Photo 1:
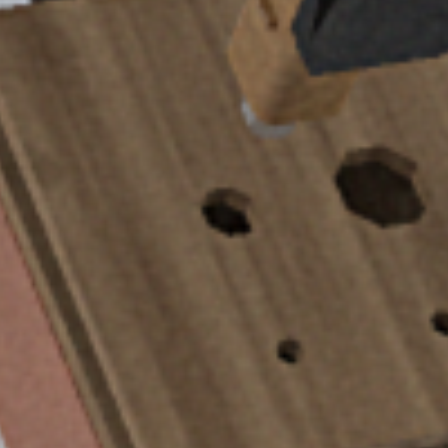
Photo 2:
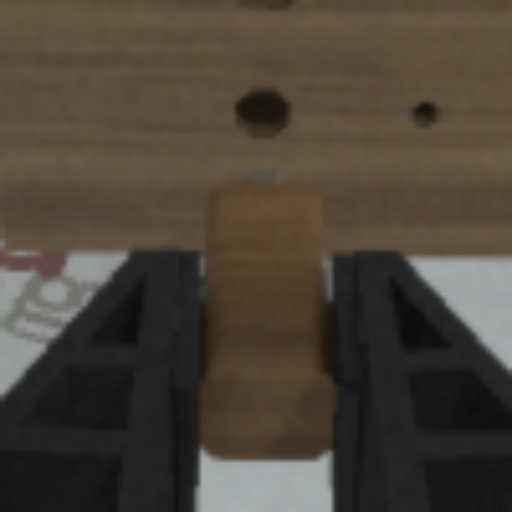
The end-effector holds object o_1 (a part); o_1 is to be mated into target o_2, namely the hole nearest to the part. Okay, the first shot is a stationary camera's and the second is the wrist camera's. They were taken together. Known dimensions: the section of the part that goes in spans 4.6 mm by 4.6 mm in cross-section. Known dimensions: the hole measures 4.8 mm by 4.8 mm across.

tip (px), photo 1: (267, 121)
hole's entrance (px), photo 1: (229, 211)
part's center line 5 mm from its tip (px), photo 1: (282, 84)
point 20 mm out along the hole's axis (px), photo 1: (290, 66)
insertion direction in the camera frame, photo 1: [-0.28, 0.55, 0.79]
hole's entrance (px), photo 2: (262, 113)
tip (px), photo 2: (263, 187)
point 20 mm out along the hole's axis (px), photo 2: (264, 236)
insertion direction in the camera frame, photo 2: [0.00, -0.33, 0.94]
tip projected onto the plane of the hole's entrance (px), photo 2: (262, 113)
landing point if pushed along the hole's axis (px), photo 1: (229, 211)
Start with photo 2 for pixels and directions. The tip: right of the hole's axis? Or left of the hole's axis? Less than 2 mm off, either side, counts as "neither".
neither
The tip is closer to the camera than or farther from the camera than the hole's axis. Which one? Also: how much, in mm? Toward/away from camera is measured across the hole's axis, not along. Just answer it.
0.0 mm
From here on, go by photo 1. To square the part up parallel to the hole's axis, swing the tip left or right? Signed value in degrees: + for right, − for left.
0
